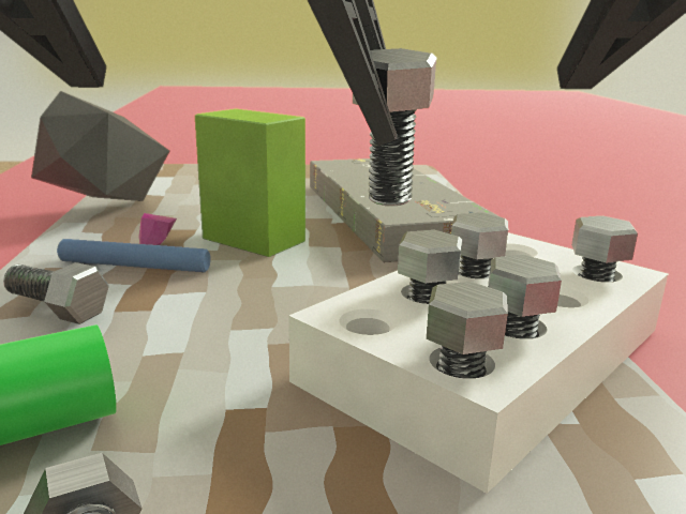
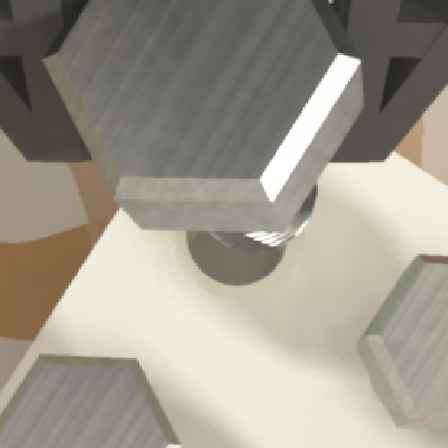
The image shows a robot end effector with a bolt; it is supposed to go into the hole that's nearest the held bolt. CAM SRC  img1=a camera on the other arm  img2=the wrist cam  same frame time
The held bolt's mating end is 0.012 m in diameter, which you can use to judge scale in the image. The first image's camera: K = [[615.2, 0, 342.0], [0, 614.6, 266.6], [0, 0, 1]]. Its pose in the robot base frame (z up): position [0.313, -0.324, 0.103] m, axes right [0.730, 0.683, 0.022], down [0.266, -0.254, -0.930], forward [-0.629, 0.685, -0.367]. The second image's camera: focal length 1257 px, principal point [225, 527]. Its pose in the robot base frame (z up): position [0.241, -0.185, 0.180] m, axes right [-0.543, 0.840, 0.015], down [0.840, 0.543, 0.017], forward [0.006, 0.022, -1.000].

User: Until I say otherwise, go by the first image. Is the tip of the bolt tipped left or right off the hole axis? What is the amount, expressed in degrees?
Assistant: 0.9° right

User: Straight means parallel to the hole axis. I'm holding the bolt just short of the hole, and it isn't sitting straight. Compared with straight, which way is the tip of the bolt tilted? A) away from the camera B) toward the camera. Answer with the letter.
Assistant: A

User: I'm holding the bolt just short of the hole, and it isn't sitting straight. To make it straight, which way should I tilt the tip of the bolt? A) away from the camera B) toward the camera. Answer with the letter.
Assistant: B

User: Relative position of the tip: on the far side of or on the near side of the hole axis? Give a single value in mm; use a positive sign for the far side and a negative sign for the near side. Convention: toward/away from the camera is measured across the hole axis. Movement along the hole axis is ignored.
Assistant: 0

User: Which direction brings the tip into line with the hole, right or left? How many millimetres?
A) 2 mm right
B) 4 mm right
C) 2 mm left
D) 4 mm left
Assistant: D

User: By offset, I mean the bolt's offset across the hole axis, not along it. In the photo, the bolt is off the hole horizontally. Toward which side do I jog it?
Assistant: The left side

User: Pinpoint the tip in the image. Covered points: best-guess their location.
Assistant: [389, 198]

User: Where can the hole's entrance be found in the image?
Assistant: [368, 321]

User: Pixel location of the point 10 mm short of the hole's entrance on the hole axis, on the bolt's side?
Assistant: [369, 290]

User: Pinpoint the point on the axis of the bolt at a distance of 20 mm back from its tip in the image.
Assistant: [392, 125]

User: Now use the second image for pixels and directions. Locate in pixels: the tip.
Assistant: [256, 192]

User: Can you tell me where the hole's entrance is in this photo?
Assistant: [237, 231]

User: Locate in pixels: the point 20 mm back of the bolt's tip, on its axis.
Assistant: [229, 130]

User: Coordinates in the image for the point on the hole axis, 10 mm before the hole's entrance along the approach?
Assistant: [239, 212]

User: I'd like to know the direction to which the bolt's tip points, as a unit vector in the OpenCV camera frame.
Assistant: [0.13, -0.02, 0.99]

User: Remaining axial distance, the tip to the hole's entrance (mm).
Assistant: 37 mm

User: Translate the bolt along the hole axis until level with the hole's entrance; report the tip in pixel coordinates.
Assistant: [244, 267]

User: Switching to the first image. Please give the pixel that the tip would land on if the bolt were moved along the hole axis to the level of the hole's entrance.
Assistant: [383, 321]

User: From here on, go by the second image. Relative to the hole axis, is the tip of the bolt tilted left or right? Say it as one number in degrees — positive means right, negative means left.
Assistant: +8.5

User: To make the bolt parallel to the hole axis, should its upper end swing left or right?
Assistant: Right
